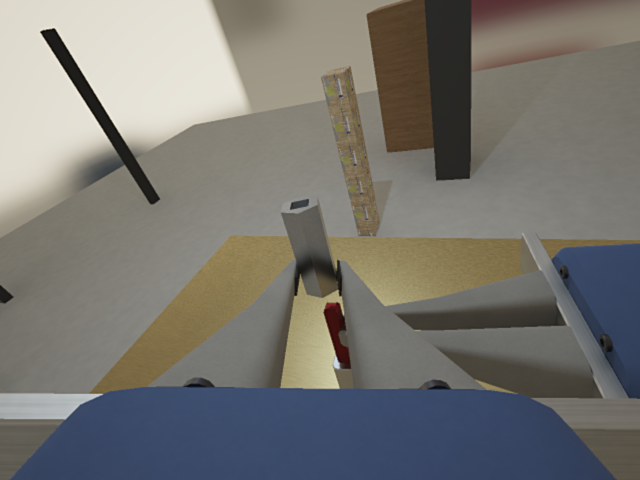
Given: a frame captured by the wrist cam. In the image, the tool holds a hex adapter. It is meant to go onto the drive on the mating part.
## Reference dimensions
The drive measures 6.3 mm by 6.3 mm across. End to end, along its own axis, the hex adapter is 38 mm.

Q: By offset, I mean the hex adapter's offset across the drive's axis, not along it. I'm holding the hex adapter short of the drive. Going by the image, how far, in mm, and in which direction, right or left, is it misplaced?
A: 1.2 mm, left

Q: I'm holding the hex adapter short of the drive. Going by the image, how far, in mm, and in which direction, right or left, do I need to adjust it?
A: 1.2 mm, right

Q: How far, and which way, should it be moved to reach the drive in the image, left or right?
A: 1.2 mm right

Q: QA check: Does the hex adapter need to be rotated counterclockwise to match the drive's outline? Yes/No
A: No

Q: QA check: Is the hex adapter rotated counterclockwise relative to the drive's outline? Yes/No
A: Yes
